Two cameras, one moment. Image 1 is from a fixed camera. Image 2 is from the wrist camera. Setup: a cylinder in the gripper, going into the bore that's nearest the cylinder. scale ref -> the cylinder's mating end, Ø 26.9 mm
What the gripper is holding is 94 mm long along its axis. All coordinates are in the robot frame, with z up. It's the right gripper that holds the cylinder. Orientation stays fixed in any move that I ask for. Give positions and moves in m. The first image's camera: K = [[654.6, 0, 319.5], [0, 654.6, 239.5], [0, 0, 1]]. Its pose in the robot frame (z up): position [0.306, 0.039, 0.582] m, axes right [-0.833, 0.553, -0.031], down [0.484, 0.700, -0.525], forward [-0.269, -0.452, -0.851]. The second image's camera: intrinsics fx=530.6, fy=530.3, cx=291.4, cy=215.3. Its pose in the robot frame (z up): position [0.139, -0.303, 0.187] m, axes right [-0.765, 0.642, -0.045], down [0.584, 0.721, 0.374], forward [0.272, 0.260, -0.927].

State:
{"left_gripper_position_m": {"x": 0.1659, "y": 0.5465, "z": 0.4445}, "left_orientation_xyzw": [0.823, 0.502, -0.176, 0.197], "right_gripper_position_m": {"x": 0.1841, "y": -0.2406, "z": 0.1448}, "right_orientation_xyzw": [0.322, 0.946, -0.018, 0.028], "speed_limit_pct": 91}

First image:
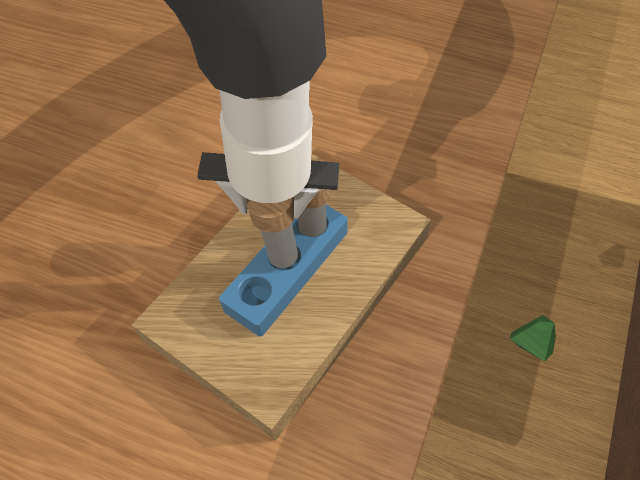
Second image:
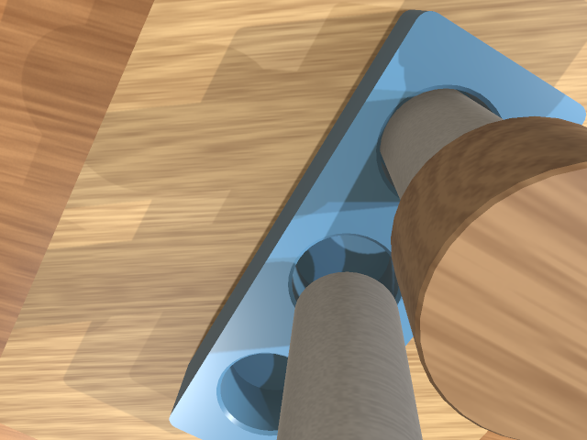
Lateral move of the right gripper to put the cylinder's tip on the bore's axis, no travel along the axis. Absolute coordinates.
{"x": 0.1814, "y": -0.2439, "z": 0.1448}
